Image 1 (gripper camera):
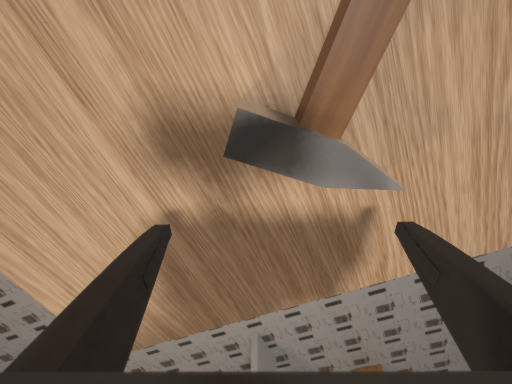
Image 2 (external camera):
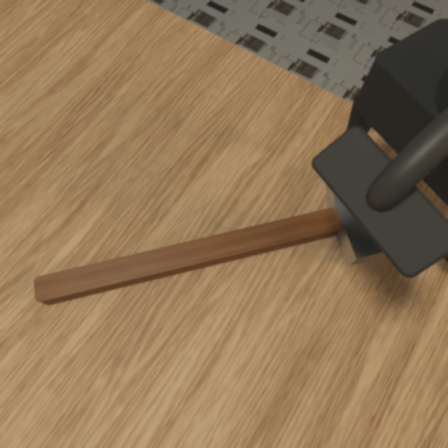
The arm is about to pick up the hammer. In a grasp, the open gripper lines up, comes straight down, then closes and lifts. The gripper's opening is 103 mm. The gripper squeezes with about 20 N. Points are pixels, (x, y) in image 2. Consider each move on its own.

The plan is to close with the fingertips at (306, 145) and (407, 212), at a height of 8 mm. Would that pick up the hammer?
No.

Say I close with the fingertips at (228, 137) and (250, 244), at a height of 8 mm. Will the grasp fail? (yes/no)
yes

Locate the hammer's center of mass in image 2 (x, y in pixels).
(325, 226)
